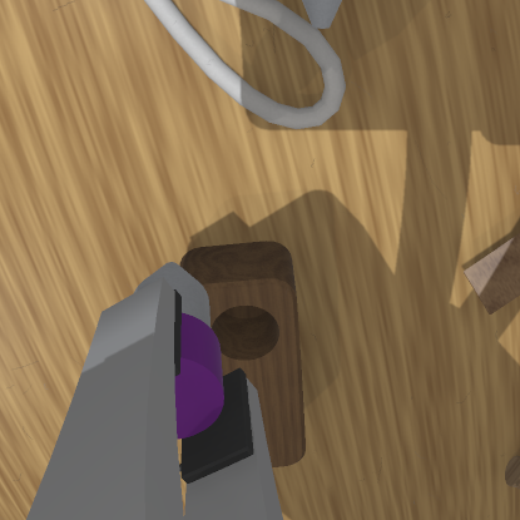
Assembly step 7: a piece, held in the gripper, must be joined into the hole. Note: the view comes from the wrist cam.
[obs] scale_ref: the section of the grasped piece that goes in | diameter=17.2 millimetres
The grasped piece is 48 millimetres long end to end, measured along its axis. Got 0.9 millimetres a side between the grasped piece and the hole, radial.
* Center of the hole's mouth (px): (245, 333)
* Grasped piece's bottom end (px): (171, 269)
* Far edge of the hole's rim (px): (242, 360)
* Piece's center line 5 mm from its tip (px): (171, 280)
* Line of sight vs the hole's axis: 36°
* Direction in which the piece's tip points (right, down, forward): [0.03, -0.30, 0.95]
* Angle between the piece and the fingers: 1°
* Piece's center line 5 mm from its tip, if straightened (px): (169, 280)
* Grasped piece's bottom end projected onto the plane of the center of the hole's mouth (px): (176, 241)
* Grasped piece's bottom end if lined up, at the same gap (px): (245, 365)
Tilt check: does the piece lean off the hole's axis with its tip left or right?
Left
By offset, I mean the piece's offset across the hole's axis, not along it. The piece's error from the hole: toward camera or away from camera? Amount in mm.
Toward camera, 27.6 mm.
